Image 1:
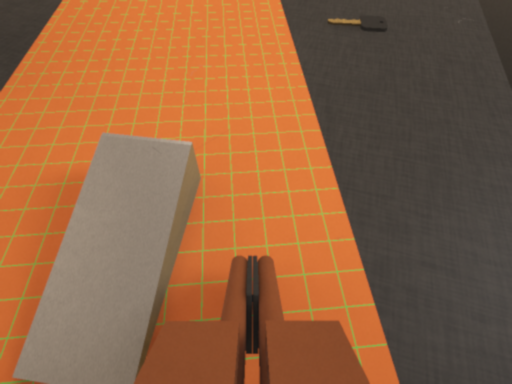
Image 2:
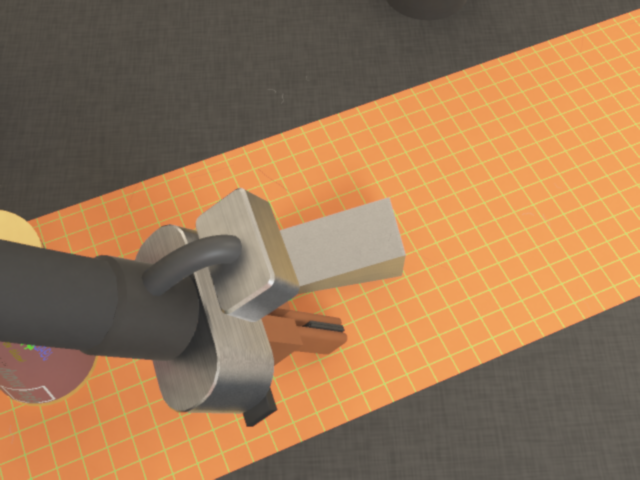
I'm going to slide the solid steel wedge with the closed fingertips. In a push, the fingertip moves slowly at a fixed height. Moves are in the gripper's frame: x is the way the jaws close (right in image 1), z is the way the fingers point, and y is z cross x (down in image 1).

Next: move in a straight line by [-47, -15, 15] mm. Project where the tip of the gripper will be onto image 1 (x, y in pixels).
[151, 232]

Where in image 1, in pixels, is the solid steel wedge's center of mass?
[131, 222]

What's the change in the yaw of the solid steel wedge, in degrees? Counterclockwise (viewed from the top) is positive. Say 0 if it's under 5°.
0

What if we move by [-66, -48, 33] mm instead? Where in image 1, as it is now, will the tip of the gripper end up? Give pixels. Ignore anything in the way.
[124, 161]

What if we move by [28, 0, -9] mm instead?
[322, 289]

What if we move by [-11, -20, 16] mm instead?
[228, 222]
